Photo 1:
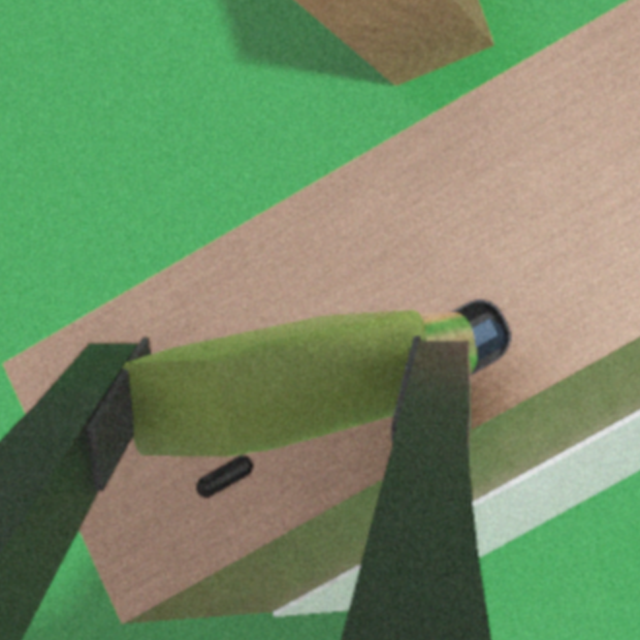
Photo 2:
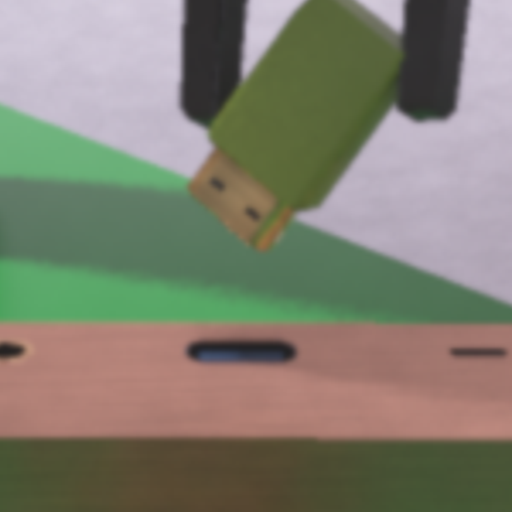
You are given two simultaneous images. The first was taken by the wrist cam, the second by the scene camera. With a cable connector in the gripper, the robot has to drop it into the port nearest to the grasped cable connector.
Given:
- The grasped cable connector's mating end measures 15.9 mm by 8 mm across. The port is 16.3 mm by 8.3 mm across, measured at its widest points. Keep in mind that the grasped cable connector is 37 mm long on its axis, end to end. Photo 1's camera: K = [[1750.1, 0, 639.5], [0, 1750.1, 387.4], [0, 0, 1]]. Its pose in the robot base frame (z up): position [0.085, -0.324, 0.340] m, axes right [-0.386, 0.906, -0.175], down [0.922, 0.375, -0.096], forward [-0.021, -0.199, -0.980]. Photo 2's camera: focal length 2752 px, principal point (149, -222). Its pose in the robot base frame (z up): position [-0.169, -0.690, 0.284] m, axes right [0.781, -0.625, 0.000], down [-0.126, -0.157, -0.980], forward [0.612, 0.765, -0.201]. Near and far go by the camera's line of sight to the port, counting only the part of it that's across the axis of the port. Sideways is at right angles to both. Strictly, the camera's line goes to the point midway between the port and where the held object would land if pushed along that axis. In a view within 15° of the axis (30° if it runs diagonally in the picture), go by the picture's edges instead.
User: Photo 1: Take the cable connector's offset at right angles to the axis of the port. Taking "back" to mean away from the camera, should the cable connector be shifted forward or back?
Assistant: back

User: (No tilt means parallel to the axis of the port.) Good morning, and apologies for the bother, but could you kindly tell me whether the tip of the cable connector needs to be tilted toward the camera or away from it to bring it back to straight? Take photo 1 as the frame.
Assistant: Away

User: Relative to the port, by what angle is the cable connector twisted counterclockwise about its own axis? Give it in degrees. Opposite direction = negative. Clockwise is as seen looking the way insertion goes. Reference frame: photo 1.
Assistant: -26.5

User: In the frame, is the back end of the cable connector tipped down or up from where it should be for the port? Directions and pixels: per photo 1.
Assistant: down

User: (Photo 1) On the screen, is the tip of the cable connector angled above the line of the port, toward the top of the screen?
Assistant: Yes
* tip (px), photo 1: (430, 345)
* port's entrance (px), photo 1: (451, 349)
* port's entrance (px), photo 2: (241, 351)
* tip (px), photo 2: (228, 218)
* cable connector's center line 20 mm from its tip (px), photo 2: (304, 113)
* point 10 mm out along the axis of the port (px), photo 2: (241, 289)
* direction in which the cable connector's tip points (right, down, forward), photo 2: [-0.56, 0.81, 0.16]
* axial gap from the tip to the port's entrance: 19.9 mm
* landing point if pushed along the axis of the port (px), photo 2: (227, 342)
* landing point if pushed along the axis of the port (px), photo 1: (474, 363)
